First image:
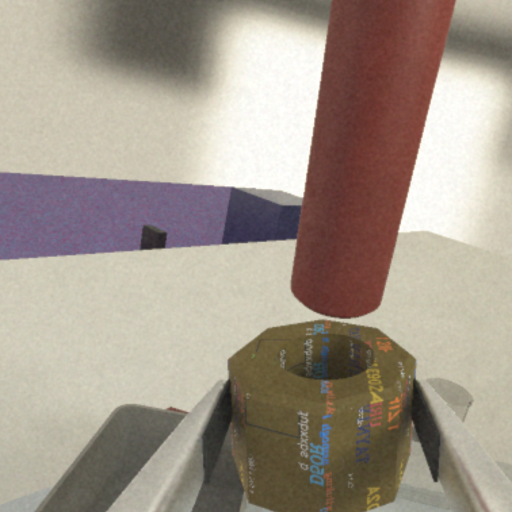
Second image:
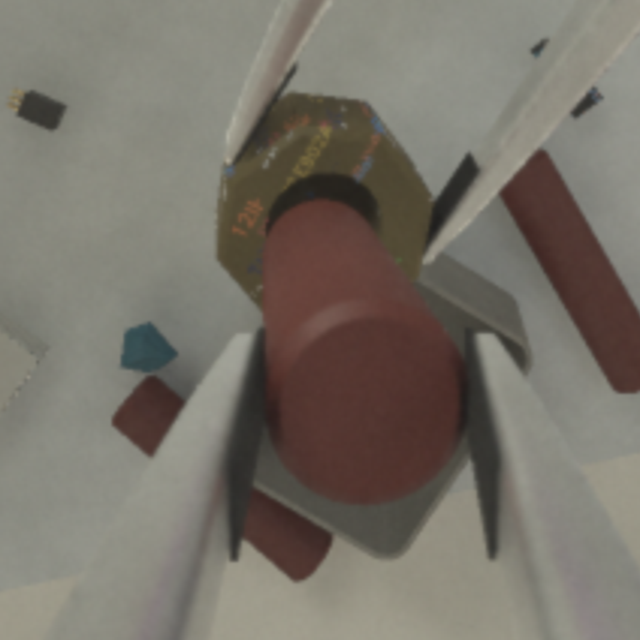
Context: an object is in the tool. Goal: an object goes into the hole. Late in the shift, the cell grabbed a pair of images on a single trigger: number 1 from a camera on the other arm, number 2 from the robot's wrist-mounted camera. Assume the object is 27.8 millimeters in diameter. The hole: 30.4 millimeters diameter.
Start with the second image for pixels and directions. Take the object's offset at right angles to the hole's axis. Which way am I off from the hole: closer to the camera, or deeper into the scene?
Closer to the camera.
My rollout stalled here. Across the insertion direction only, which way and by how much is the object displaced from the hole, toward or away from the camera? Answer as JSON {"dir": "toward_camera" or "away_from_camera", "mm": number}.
{"dir": "toward_camera", "mm": 0.9}
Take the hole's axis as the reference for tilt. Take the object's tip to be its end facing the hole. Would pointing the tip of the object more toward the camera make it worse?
No
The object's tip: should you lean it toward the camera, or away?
toward
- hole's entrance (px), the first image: (326, 354)
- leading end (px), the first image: (335, 296)
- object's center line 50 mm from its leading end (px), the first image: (367, 130)
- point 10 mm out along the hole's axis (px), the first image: (326, 324)
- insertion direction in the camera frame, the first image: [-0.01, 0.97, 0.25]
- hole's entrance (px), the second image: (324, 227)
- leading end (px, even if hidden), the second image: (320, 256)
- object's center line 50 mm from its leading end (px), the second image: (335, 301)
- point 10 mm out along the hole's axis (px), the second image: (328, 242)
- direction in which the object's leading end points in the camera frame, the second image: [-0.13, 0.01, 0.99]
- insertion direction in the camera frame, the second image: [-0.17, -0.22, 0.96]
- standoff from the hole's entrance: 18.7 mm
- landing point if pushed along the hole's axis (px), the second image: (313, 227)
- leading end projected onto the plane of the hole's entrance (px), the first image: (334, 352)
